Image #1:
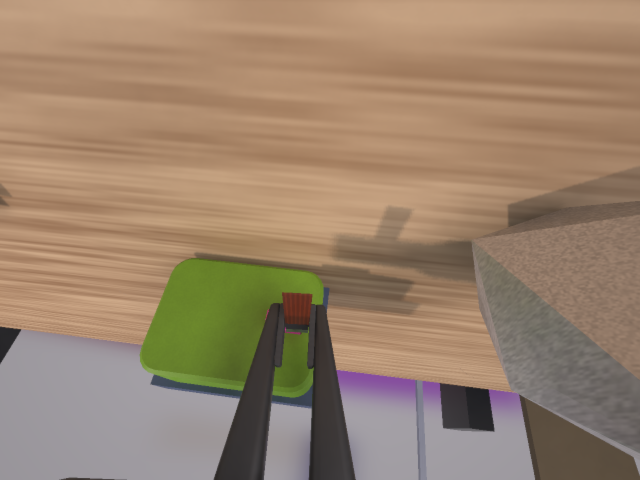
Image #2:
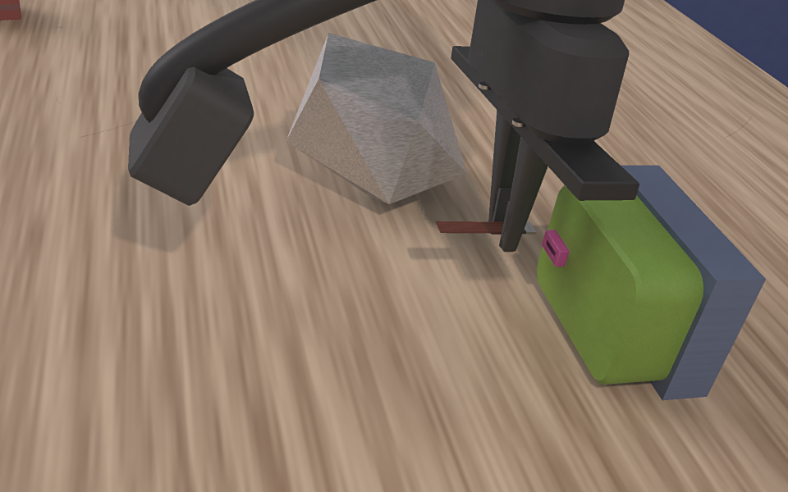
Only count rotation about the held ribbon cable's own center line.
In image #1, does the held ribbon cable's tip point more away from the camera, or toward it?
Away

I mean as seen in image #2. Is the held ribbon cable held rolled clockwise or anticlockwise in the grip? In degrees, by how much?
0 deg
